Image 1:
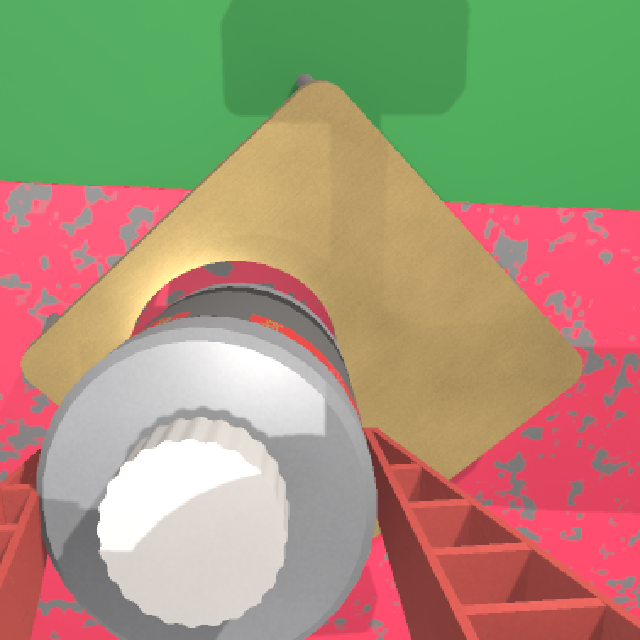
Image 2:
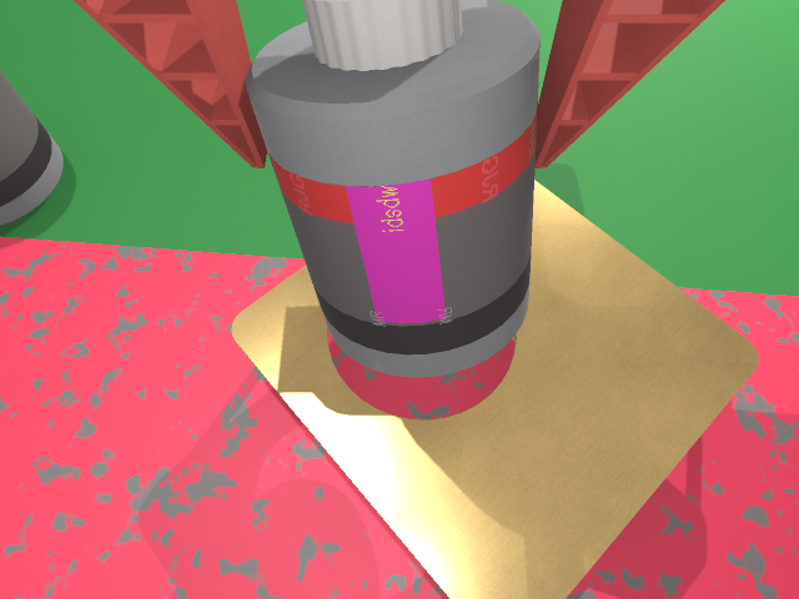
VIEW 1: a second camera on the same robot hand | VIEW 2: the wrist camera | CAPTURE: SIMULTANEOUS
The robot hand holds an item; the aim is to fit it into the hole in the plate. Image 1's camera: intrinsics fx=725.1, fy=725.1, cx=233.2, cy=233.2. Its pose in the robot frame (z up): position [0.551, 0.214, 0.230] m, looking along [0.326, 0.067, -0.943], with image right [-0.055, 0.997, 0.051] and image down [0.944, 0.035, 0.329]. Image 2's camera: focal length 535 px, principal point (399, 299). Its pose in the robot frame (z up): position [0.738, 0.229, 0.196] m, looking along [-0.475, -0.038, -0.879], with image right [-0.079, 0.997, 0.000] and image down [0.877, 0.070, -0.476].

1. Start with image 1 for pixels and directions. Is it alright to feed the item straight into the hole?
Not yet. Tilt the item's rear end 7 deg to the right and 18 deg away from the viewer, pivoting on its leading end. Then push it straight in.
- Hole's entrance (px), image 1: (233, 358)
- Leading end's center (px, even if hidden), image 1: (238, 390)
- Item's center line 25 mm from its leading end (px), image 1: (230, 416)
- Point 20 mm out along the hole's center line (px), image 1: (237, 392)
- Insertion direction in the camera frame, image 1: [-0.05, -0.33, 0.94]
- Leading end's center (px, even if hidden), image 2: (425, 300)
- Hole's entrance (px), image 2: (421, 326)
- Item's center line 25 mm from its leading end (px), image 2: (416, 236)
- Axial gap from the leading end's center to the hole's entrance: 18.9 mm
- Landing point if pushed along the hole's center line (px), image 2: (423, 326)
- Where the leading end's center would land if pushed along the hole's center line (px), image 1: (235, 357)

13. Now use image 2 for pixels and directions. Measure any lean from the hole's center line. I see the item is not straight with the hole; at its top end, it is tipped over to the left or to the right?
It is tipped to the left.

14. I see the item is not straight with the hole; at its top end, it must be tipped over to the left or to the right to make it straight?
It must be tipped to the right.
